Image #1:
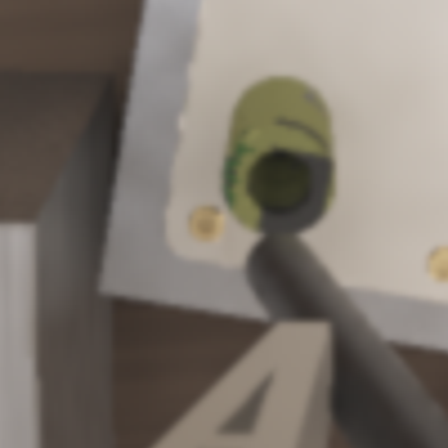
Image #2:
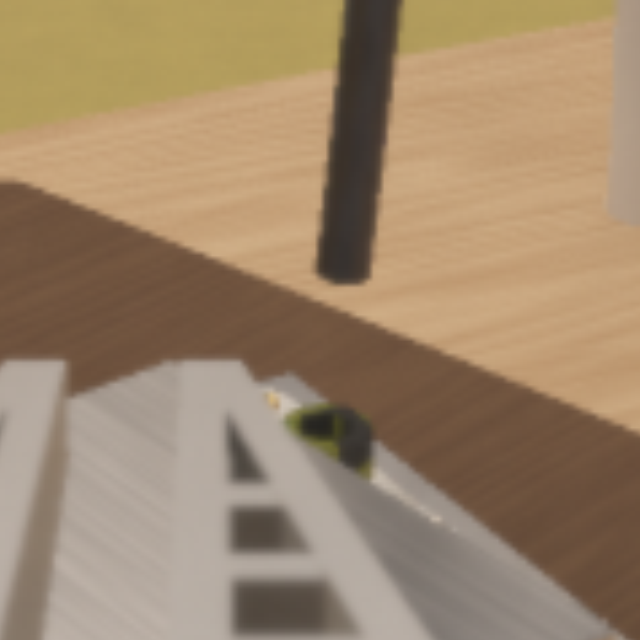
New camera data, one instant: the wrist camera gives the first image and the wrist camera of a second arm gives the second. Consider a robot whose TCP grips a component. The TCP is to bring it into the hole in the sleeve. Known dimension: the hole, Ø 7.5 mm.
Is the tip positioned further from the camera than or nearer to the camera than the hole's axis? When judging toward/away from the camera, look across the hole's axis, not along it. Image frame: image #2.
nearer
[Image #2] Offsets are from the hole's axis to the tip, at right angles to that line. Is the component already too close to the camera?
Yes
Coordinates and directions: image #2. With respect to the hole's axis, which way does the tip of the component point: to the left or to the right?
left
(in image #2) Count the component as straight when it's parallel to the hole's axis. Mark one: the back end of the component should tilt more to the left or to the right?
left
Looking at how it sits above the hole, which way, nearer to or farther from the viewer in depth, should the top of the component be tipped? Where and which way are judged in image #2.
Toward the viewer
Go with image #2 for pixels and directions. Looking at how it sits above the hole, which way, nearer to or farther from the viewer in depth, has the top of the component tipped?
Away from the viewer
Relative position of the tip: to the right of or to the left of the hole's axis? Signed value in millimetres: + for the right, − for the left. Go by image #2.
2.2
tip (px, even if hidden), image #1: [278, 265]
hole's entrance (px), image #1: [279, 183]
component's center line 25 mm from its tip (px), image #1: [325, 331]
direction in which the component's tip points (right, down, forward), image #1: [-0.26, -0.28, 0.92]
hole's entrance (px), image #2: [325, 425]
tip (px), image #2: [342, 278]
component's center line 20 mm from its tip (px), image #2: [359, 128]
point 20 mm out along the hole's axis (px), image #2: [325, 292]
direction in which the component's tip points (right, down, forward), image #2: [-0.09, 0.93, 0.36]
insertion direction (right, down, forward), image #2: [0.02, 0.88, 0.48]
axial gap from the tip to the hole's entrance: 23.0 mm
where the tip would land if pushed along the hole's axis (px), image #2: [341, 434]
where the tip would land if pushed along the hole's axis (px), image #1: [280, 210]
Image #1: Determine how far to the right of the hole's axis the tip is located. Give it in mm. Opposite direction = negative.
0.1
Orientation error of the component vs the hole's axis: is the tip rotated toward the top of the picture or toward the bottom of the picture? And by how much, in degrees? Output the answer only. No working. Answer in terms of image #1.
down, 2°
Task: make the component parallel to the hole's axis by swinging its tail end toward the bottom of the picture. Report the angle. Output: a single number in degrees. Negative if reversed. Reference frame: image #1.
2
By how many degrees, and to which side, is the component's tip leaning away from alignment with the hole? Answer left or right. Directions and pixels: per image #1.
10 degrees, left
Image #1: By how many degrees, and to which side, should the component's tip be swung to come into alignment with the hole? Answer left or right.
10 degrees, right
